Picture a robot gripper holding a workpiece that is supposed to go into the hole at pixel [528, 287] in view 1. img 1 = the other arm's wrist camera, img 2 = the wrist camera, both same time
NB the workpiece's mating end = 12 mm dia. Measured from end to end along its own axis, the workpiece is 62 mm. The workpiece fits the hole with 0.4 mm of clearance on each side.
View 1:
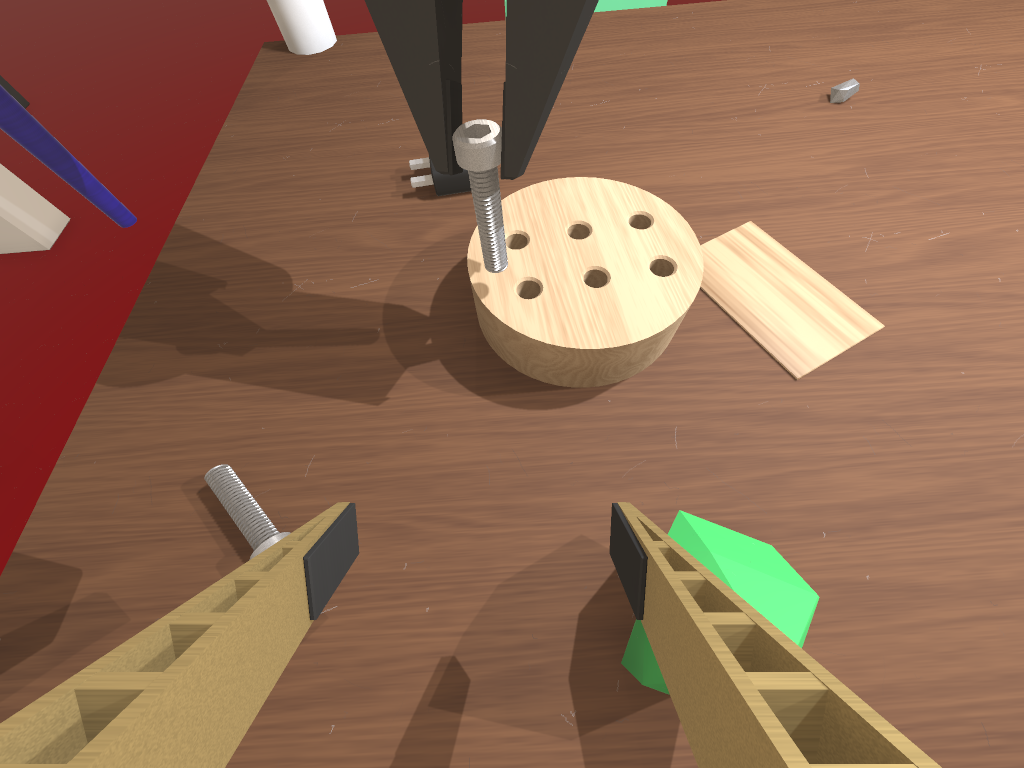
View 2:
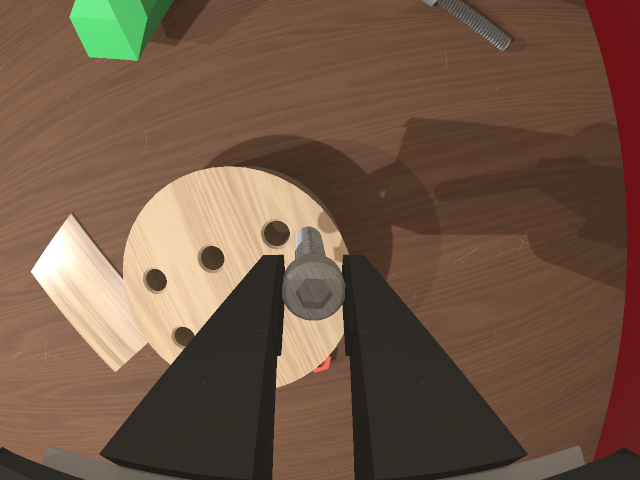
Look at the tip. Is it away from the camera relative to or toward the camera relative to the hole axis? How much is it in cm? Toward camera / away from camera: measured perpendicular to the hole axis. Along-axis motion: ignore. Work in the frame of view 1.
0.32 cm away
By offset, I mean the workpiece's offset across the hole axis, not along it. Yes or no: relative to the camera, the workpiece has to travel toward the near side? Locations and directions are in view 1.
Yes
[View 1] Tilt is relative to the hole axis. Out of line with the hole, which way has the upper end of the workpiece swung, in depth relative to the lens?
Away from the lens
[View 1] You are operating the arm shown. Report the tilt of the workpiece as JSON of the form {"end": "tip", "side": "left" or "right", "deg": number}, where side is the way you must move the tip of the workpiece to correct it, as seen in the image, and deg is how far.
{"end": "tip", "side": "left", "deg": 2}
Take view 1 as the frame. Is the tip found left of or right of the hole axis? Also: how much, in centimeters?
1.56 cm left
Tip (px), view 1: [496, 265]
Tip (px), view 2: [308, 238]
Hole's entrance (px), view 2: [276, 233]
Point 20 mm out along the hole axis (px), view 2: [272, 242]
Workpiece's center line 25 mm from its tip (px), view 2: [310, 255]
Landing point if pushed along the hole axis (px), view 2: [308, 232]
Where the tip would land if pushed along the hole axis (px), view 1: [498, 285]
